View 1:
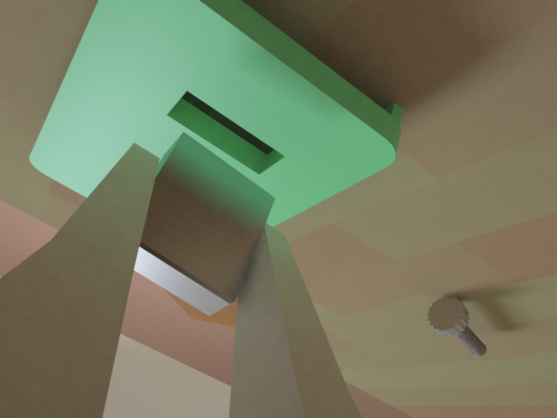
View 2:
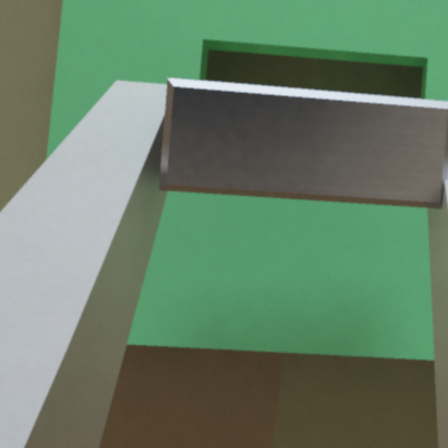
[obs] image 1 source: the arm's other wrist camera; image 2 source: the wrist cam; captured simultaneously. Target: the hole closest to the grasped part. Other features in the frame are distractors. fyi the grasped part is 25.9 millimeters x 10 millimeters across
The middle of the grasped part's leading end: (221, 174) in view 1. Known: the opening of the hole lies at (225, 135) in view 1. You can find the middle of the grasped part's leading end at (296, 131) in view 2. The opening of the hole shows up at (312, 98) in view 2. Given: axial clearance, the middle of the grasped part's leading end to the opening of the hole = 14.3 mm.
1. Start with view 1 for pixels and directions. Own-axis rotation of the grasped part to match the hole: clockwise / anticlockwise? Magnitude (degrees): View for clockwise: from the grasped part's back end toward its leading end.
0°

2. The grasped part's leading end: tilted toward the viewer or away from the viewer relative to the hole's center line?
away

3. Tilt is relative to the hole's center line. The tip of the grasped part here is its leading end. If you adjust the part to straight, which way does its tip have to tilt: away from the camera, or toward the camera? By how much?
Toward the camera, 10 degrees

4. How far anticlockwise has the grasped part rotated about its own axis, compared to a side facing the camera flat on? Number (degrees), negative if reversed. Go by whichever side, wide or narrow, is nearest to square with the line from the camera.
-14

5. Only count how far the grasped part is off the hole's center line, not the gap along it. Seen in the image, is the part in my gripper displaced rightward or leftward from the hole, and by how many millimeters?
Rightward, 2.8 mm

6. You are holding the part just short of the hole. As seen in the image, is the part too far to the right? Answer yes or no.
Yes

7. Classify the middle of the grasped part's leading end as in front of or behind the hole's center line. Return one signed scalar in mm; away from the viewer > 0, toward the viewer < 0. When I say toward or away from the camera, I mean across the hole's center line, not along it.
-5.5

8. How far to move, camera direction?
5.5 mm away from the camera.

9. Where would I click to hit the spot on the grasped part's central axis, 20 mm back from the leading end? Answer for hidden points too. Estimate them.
(188, 238)

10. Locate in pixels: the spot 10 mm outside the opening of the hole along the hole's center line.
(211, 166)

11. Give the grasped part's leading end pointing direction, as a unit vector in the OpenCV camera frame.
[0.27, -0.72, 0.64]

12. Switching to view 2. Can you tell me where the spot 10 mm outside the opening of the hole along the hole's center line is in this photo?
(312, 86)

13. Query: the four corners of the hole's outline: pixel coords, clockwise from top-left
(202, 39), (427, 57), (421, 157), (193, 141)

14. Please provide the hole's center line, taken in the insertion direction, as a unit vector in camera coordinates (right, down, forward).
[-0.12, 0.11, 0.99]

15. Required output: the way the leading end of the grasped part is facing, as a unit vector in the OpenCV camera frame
[-0.18, -0.05, 0.98]

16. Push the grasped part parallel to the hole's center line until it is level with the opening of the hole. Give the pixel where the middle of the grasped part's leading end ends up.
(298, 144)

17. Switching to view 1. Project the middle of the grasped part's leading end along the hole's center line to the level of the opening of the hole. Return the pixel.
(241, 128)
